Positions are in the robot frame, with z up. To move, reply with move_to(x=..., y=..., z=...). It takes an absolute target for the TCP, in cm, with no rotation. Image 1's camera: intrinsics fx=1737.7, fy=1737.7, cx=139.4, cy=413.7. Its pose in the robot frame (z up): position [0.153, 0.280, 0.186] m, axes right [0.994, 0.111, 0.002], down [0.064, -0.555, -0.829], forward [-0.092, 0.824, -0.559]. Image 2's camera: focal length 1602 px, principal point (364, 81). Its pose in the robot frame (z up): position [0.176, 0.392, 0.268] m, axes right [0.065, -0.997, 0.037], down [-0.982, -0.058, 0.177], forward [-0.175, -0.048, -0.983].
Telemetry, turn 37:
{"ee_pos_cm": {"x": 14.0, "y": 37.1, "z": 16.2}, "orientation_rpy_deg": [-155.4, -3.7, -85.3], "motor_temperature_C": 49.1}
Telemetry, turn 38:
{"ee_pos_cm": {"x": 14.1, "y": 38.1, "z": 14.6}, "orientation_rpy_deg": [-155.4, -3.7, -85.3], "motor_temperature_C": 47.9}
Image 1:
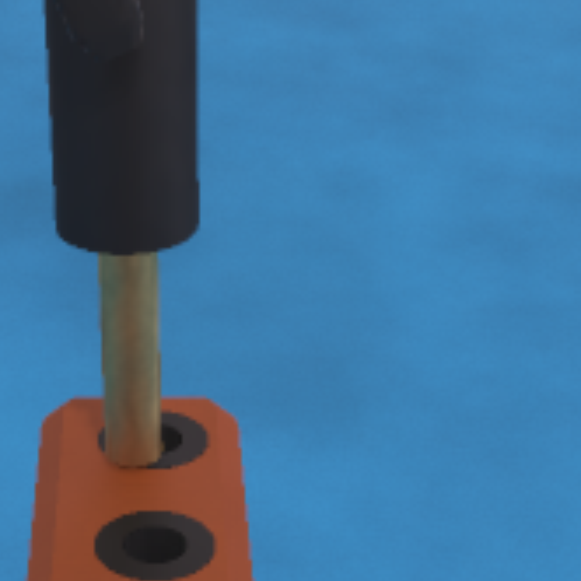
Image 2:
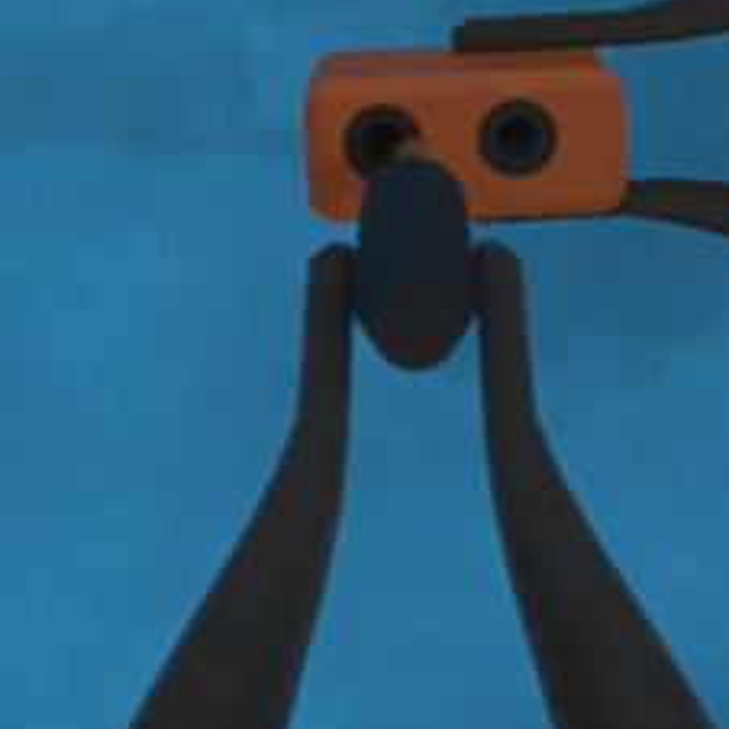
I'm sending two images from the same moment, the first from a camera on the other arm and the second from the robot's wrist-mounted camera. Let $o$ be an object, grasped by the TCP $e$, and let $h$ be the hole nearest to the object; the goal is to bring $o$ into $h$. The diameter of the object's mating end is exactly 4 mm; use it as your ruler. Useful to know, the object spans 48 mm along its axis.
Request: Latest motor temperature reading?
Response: 47.9 C

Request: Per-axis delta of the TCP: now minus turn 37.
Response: {"x": 0.1, "y": 1.0, "z": -1.6}

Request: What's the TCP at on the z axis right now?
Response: 14.6

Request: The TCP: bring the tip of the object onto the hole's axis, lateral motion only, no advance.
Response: move_to(x=14.2, y=38.4, z=14.6)

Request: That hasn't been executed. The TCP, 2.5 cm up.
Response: move_to(x=14.1, y=38.1, z=17.1)
